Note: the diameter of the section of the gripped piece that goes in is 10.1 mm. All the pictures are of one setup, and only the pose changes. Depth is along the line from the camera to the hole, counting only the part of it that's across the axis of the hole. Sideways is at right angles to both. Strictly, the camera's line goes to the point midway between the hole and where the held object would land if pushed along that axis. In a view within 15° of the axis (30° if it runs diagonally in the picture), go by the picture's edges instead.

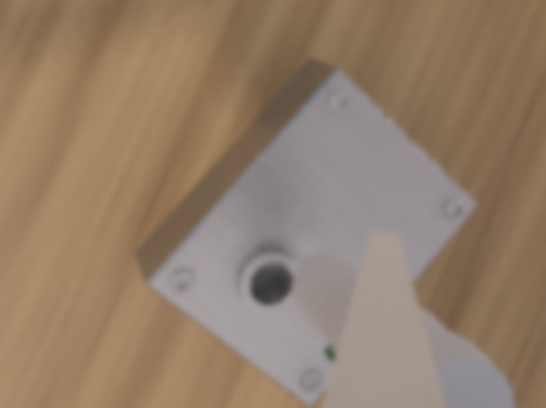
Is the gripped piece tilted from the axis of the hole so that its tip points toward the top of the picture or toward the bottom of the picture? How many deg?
10 degrees down
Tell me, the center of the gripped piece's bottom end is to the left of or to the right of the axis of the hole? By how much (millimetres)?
6.9 mm right
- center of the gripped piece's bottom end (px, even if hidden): (316, 274)
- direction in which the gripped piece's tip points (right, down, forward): [-0.28, 0.05, 0.96]

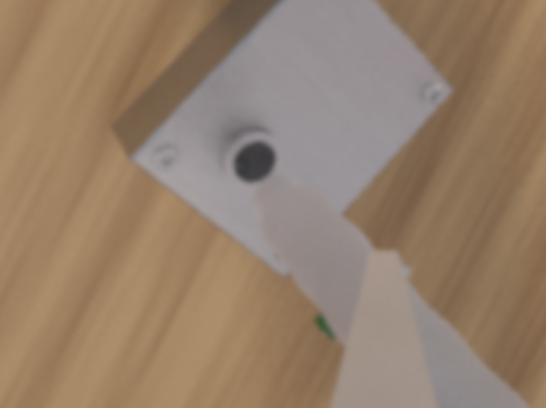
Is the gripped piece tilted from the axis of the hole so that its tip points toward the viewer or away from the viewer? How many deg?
0 degrees
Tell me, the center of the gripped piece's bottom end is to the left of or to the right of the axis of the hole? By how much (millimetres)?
1.2 mm left
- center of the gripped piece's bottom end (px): (275, 194)
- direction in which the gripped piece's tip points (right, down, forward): [-0.46, -0.28, 0.85]

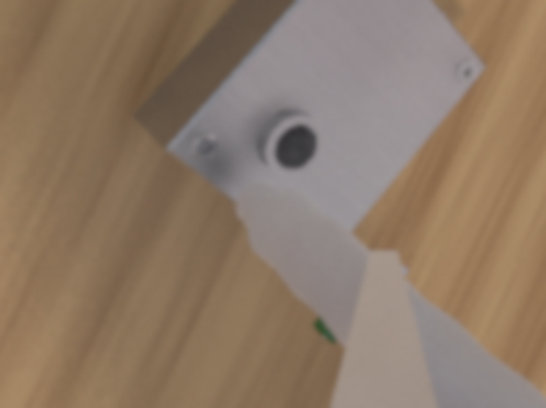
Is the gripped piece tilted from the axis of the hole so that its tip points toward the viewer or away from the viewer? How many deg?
1 degree away
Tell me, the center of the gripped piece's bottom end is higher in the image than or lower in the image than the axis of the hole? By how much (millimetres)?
13.8 mm lower
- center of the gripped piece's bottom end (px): (257, 201)
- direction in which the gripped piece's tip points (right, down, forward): [-0.53, -0.25, 0.81]

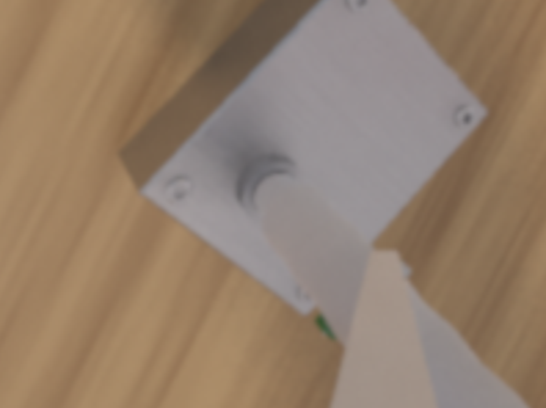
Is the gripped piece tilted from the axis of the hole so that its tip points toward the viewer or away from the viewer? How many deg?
0 degrees
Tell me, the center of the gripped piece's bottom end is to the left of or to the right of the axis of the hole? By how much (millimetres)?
0.0 mm
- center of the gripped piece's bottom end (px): (276, 194)
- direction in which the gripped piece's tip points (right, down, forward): [-0.45, -0.28, 0.85]

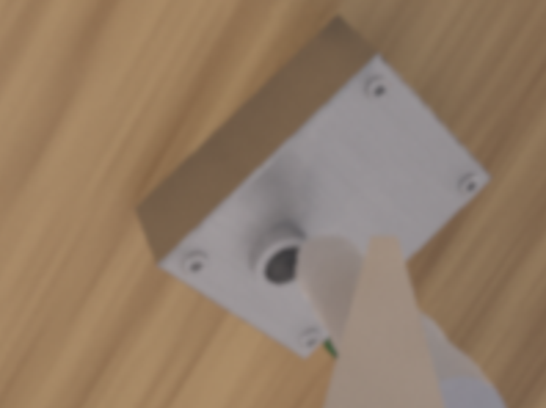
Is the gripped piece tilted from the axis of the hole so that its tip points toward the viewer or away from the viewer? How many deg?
28 degrees away
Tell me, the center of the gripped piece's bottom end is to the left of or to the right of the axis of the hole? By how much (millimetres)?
7.2 mm right
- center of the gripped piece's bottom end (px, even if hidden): (320, 256)
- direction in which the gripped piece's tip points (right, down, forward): [-0.26, -0.02, 0.96]

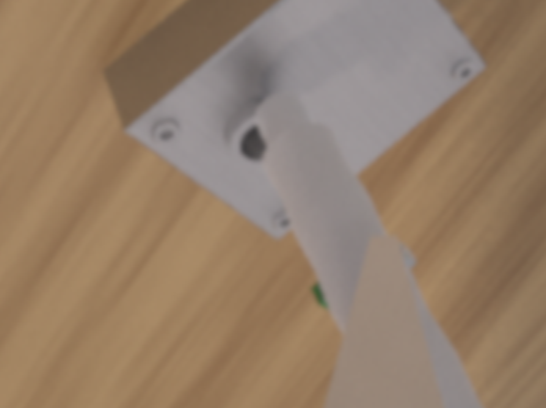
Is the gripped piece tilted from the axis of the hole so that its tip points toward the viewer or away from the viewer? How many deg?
6 degrees toward
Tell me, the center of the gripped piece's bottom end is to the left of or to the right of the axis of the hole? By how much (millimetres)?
5.7 mm right
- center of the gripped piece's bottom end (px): (278, 110)
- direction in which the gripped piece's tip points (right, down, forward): [-0.42, -0.62, 0.66]

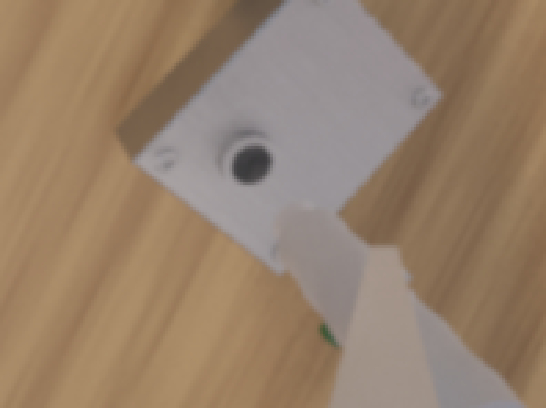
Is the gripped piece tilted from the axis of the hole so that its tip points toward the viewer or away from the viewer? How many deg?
10 degrees away
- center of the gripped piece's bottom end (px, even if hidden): (296, 223)
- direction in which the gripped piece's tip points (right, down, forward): [-0.37, -0.15, 0.92]
